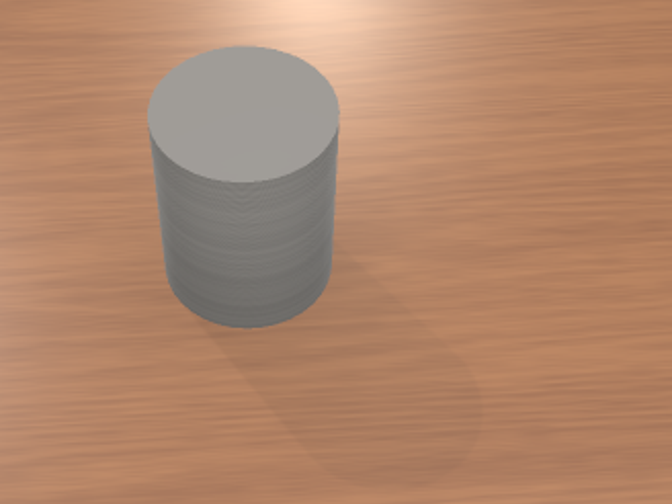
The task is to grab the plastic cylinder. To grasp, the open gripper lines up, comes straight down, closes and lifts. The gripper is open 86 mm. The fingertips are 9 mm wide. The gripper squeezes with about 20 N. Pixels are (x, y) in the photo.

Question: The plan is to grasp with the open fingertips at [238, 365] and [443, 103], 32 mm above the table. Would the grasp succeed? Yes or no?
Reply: No
